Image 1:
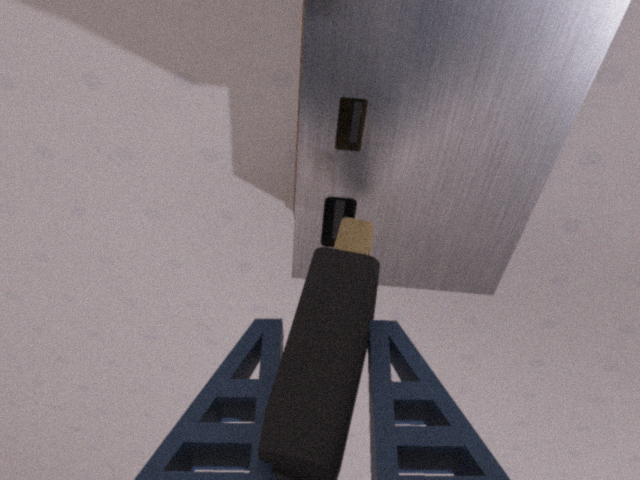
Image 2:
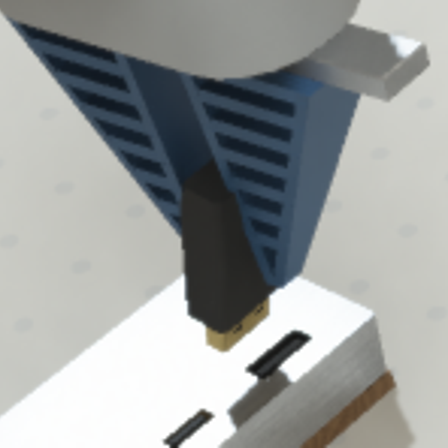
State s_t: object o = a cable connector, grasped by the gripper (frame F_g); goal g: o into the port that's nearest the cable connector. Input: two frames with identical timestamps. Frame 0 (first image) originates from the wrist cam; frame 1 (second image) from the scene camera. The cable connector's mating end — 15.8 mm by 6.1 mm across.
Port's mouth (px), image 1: (338, 223)
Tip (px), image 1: (356, 244)
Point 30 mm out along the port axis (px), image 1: (330, 346)
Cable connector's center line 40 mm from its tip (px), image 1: (306, 437)
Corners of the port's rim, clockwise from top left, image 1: (325, 195), (357, 198), (350, 248), (320, 246)
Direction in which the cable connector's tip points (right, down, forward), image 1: [0.23, -0.77, 0.60]
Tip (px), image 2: (238, 328)
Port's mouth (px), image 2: (279, 353)
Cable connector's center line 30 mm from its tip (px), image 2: (233, 228)
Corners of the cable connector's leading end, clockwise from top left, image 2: (203, 344), (252, 302), (273, 313), (224, 356)
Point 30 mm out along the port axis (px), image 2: (255, 248)
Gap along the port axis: 10.5 mm
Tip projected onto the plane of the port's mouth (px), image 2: (247, 365)
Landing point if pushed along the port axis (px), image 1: (357, 204)
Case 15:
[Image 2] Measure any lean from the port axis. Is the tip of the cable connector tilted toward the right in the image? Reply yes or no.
no
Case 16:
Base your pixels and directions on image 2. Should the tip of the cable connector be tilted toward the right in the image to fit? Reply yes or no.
yes
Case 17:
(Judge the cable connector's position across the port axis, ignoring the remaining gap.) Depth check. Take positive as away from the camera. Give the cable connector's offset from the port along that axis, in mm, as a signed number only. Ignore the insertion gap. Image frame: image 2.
-1.0
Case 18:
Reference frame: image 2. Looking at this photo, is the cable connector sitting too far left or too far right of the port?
It's sitting too far left.
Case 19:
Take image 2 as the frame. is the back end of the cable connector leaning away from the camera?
no
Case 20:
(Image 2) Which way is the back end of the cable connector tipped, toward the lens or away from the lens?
Toward the lens
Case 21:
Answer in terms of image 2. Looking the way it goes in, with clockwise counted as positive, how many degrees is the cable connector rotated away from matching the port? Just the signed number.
-4
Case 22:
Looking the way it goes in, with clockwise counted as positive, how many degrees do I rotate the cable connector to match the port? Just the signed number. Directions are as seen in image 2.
+4
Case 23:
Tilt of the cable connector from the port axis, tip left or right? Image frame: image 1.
Right
